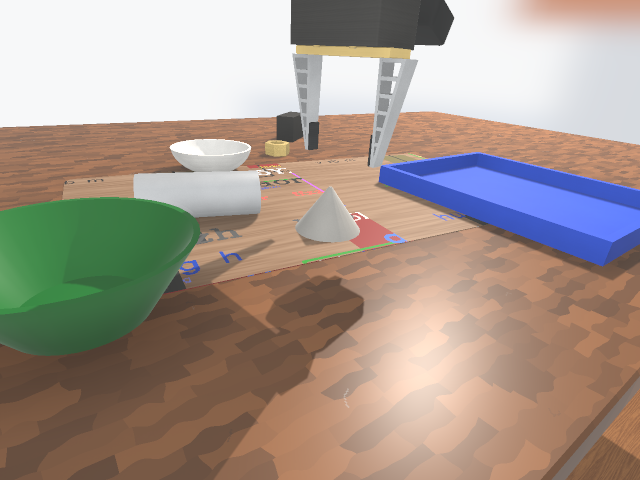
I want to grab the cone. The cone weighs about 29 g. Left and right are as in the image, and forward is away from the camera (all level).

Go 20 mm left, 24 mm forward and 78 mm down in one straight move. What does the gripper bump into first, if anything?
The cone
